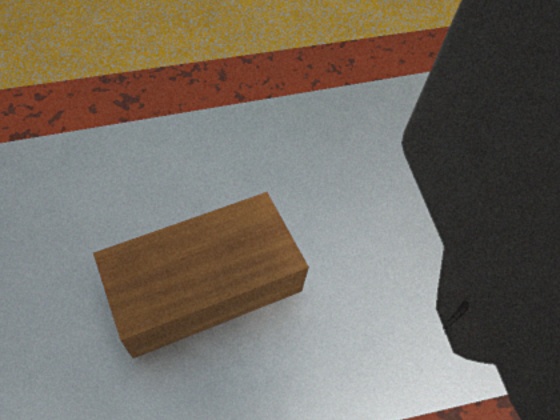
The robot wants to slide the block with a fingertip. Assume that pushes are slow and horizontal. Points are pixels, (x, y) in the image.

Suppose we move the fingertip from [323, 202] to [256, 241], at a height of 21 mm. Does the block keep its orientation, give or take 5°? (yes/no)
yes
